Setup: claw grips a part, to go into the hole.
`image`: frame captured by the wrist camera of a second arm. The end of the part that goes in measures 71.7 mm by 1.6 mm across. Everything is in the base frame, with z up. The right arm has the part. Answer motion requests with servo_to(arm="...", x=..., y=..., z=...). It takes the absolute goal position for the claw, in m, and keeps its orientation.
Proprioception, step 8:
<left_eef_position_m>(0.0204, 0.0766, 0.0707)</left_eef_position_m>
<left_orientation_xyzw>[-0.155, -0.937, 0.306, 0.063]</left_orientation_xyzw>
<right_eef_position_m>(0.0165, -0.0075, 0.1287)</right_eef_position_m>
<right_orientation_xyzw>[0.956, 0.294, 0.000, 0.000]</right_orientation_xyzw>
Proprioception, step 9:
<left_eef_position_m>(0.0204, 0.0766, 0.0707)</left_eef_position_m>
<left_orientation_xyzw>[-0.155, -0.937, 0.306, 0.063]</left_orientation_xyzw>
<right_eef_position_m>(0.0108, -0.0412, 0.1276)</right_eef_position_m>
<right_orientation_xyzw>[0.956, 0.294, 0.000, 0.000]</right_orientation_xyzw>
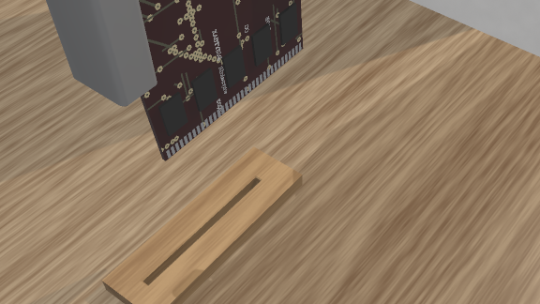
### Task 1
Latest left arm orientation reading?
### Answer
[-0.155, -0.937, 0.306, 0.063]

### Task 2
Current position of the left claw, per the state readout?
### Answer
(0.0204, 0.0766, 0.0707)
